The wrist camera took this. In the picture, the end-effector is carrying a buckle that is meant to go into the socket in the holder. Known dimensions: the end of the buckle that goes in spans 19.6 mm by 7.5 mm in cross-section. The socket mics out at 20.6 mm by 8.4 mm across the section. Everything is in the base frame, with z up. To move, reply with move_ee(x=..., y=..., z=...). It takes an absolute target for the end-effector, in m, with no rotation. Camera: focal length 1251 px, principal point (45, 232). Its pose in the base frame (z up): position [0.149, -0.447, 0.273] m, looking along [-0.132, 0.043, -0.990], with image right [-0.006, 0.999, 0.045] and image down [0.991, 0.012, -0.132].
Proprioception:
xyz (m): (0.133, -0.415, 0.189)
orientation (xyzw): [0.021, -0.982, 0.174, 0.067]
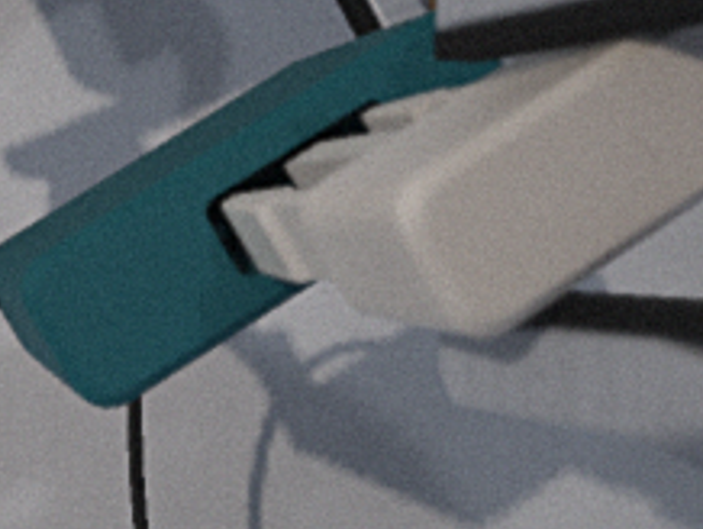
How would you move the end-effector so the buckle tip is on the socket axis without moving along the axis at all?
move_ee(x=0.133, y=-0.415, z=0.189)
